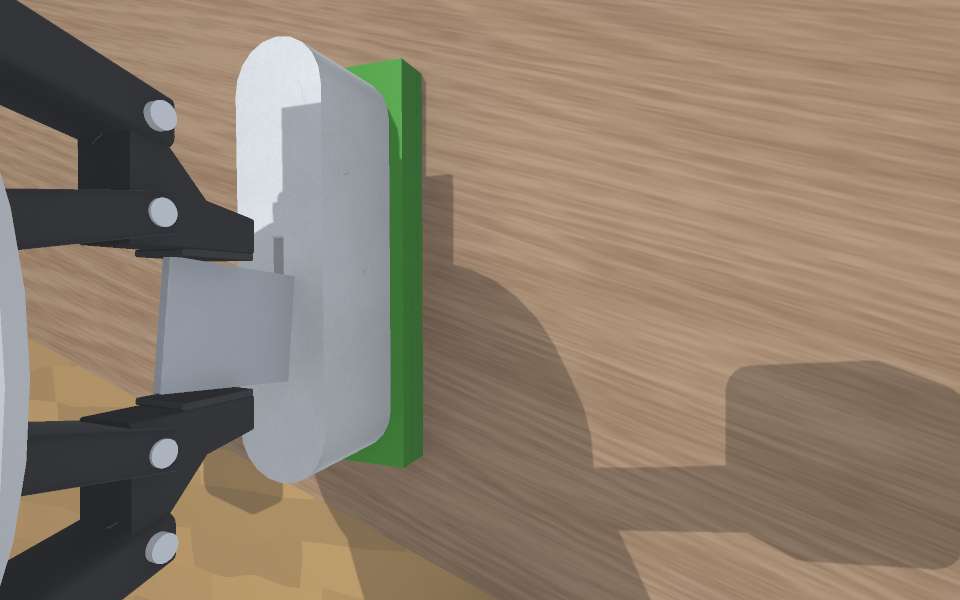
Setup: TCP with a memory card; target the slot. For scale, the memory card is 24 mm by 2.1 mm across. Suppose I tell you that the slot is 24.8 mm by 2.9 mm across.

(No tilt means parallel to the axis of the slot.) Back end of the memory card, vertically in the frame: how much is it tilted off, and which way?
6°, up
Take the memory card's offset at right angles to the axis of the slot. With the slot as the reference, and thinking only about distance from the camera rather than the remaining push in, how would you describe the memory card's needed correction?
Further from the camera
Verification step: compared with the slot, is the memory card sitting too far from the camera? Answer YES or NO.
NO
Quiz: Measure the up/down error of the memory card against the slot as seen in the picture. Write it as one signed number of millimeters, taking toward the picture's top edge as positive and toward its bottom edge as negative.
-8.9 mm
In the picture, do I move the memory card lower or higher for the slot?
Move it higher in the picture.
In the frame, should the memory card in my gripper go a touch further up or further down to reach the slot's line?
up
